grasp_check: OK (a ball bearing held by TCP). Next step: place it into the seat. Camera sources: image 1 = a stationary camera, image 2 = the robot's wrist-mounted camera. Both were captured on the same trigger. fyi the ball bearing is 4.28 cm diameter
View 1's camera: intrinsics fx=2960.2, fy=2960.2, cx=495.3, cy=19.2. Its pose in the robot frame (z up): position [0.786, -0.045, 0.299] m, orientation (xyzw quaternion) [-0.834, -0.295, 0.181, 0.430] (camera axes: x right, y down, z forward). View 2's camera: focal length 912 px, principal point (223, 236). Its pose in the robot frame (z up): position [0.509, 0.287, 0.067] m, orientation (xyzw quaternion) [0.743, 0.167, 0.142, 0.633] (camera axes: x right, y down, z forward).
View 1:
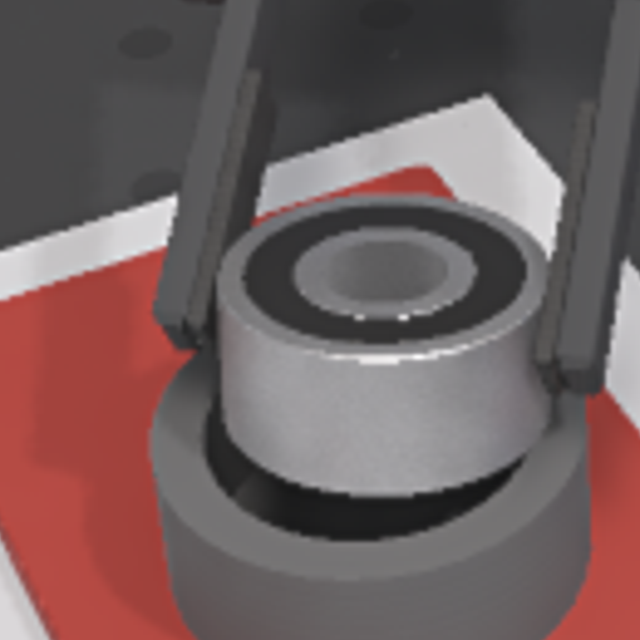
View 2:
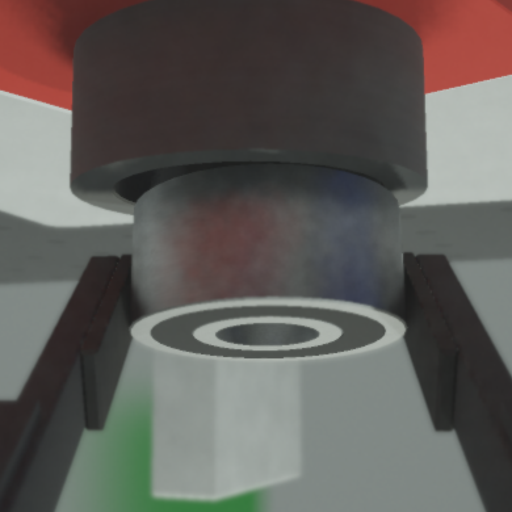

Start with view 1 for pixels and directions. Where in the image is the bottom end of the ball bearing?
(387, 402)

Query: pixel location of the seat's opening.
(368, 422)

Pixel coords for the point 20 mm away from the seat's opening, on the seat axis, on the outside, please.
(357, 304)

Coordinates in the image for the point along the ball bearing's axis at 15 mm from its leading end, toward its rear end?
(385, 302)

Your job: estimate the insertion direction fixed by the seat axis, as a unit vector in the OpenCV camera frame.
[0.05, 0.82, 0.56]

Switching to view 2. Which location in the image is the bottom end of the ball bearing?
(265, 216)

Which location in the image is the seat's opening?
(247, 193)

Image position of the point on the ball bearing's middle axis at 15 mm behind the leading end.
(266, 306)

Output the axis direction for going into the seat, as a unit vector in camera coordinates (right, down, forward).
[0.00, -0.99, 0.16]

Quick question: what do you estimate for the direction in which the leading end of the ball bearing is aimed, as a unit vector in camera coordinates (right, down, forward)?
[0.00, -0.95, 0.33]

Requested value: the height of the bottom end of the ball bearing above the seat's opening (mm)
3.8 mm

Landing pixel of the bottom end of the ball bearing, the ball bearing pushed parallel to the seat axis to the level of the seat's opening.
(265, 193)

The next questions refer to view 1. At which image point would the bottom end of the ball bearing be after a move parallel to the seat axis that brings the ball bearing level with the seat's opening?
(389, 424)

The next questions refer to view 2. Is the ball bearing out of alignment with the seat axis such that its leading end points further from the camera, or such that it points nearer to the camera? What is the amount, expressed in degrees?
further, 10°

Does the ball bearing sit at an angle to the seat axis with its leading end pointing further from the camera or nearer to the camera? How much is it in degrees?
further, 10°

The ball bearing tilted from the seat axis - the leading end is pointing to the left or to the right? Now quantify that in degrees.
0°

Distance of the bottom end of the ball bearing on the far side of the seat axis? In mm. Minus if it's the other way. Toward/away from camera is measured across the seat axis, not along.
-0.1

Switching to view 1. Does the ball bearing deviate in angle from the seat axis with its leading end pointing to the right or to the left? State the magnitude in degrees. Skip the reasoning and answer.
left, 3°

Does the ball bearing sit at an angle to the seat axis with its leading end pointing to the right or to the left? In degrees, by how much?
left, 3°

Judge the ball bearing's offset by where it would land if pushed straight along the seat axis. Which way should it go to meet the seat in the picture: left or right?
Left

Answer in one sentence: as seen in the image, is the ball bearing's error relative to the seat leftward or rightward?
Its error is rightward.

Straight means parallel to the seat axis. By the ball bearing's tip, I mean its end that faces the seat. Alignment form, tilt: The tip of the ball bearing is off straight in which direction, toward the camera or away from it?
The tip is off straight by 9° toward the camera.
